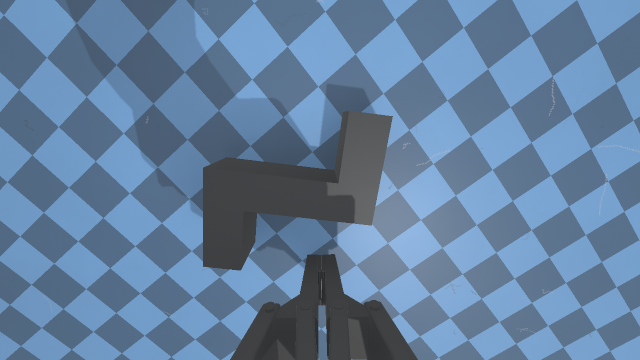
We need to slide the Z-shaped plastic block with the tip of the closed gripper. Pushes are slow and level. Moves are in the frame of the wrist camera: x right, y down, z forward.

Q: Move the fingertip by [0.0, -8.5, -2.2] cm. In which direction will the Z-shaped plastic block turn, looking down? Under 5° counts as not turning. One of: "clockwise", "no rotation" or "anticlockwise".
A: anticlockwise
